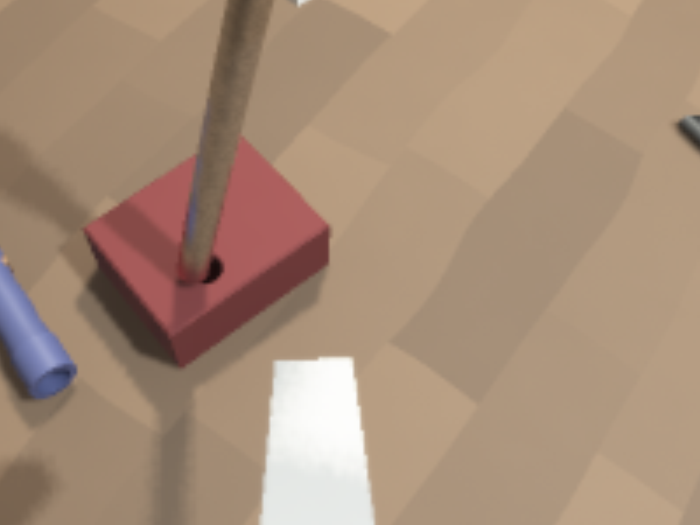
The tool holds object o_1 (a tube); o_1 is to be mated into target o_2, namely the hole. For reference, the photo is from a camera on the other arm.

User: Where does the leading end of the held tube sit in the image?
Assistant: (192, 270)
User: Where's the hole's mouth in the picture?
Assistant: (205, 268)
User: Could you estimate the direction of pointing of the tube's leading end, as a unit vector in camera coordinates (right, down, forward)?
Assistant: [-0.22, 0.44, 0.87]
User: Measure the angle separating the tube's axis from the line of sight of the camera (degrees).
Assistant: 33°
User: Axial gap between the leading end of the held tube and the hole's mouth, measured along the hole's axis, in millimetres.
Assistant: 3.7 mm
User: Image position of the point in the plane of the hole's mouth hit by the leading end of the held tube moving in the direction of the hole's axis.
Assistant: (194, 276)
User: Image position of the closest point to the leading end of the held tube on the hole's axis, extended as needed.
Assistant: (203, 261)
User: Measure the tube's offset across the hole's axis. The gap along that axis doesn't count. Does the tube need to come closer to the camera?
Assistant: No.
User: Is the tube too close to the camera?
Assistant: Yes.
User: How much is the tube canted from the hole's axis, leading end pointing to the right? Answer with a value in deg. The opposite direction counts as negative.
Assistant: -13
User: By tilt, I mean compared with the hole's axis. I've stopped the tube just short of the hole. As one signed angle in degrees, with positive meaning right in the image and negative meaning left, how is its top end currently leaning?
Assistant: 13°
